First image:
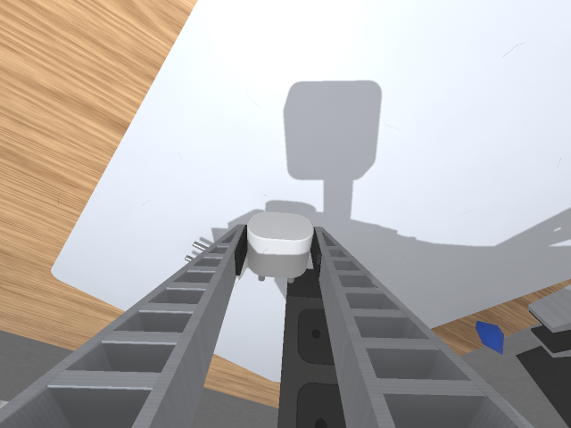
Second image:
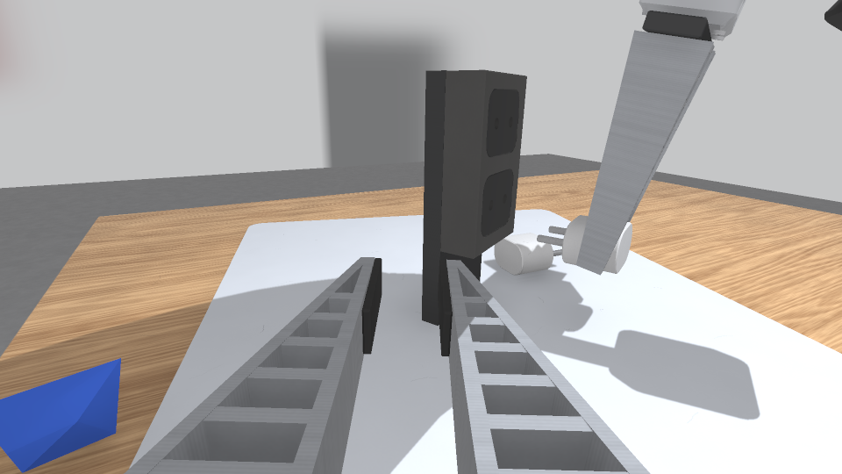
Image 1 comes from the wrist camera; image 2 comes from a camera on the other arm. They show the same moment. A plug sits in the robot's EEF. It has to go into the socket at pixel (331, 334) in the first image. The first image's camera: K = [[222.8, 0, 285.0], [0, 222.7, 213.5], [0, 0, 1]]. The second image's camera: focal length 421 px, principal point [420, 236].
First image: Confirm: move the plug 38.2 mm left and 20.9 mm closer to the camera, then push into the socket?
Not yet. That move goes the wrong way. Tilt the plug's back end 4 deg left, pivoting on its tip. Turn it 3 deg clockwise, as seen from its back end. Move the plug 38.2 mm right and 20.9 mm closer to the camera. Then slide it straight in.
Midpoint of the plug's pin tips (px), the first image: [276, 280]
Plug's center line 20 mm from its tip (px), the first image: [277, 258]
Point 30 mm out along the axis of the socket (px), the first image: [339, 304]
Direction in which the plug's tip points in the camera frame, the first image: [-0.08, 0.82, 0.57]
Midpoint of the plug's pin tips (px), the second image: [543, 233]
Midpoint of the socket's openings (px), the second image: [498, 201]
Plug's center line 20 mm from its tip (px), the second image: [576, 239]
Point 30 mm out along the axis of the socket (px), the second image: [553, 210]
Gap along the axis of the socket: 16.6 mm
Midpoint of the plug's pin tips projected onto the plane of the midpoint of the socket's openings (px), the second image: [517, 228]
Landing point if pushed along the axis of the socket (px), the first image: [276, 296]
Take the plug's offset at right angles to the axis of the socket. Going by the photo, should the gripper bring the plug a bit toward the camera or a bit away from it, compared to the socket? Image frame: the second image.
A bit toward the camera, 41.3 mm.
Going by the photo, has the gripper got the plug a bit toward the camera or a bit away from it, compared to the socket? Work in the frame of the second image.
A bit away from the camera, 41.3 mm.
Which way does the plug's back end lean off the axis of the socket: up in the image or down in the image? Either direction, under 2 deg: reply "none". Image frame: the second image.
none
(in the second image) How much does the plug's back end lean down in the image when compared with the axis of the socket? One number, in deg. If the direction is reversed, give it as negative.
0
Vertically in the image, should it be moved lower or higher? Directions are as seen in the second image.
Higher
